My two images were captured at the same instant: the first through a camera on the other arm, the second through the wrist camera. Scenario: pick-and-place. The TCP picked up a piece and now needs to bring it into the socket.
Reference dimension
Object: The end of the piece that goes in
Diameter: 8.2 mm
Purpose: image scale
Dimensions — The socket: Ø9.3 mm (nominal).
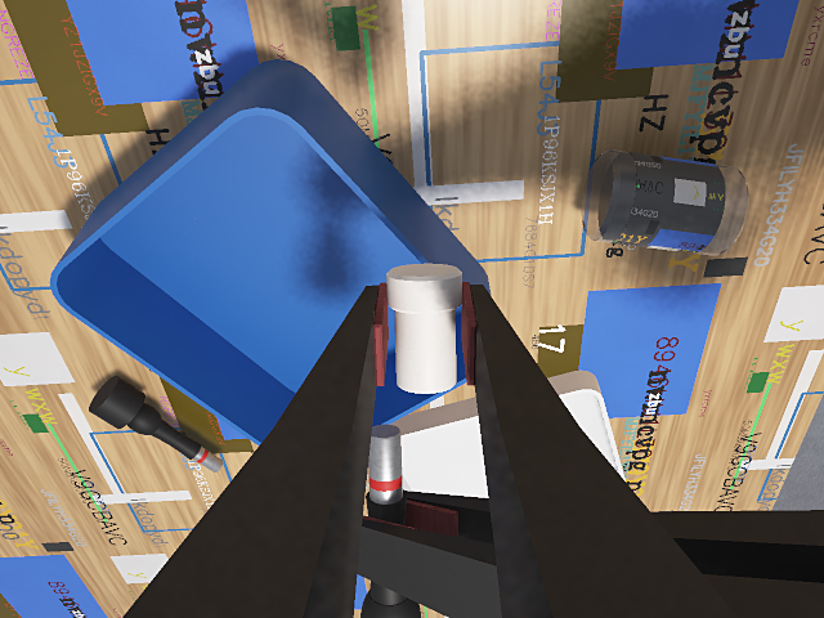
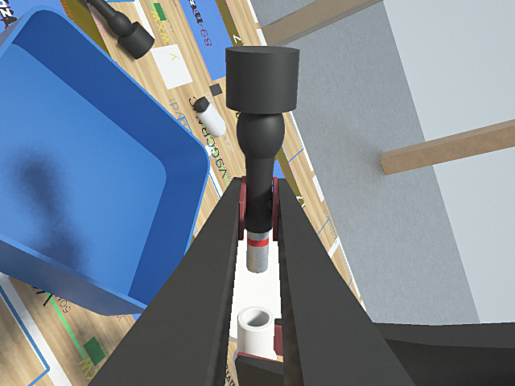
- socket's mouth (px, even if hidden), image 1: (426, 383)
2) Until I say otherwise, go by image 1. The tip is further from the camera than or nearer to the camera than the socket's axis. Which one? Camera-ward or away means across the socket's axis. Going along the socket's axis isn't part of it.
further
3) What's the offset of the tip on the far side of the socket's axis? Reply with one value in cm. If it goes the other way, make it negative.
0.53
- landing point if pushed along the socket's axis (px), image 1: (381, 377)
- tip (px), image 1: (383, 430)
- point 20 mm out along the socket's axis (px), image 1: (428, 463)
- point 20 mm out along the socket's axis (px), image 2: (256, 271)
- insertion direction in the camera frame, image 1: [-0.02, -0.97, -0.24]
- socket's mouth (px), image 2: (255, 317)
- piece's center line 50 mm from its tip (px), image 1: (390, 609)
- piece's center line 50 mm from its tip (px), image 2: (260, 138)
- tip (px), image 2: (257, 267)
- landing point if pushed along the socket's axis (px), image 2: (256, 297)
